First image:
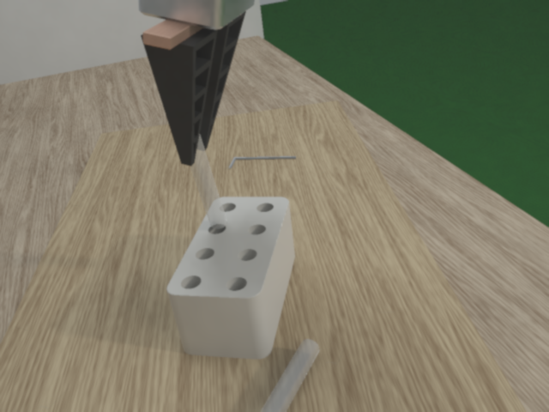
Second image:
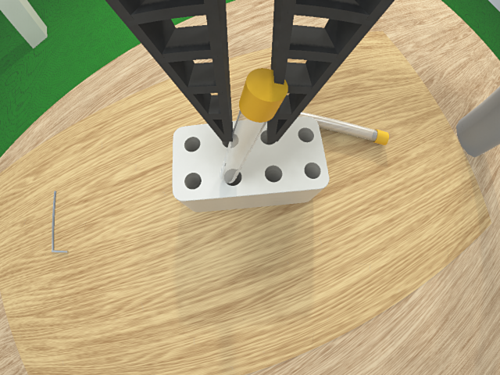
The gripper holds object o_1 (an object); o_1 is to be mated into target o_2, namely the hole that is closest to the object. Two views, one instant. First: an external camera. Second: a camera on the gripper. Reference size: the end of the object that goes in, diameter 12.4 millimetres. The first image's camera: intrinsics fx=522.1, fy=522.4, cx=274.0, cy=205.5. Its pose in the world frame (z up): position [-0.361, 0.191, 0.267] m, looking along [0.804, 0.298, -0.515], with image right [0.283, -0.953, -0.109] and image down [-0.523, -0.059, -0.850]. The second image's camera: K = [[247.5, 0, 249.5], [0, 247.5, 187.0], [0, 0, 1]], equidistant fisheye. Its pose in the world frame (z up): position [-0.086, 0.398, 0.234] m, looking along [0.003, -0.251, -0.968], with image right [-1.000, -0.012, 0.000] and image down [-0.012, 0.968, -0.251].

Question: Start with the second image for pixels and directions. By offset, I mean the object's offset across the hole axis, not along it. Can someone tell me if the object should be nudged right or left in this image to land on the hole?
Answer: It should be nudged right.
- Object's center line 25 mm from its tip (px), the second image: [232, 163]
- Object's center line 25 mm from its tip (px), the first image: [210, 198]
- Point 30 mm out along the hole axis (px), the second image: [229, 163]
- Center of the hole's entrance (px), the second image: [232, 177]
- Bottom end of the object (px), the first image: [219, 223]
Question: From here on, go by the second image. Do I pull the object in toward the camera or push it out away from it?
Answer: Pull it in toward the camera, 1.5 mm.
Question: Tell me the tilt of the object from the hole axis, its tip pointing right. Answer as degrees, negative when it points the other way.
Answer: -12
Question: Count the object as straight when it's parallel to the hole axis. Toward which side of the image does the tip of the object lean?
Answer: Left
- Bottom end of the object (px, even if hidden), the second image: [228, 175]
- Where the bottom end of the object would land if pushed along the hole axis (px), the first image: [219, 226]
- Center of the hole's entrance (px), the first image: [217, 229]
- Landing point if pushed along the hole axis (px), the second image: [228, 176]
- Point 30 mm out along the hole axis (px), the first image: [210, 193]
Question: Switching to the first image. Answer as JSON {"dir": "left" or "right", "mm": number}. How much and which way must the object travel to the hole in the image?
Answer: {"dir": "left", "mm": 2.2}
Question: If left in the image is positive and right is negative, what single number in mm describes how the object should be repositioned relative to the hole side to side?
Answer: +2.2 mm
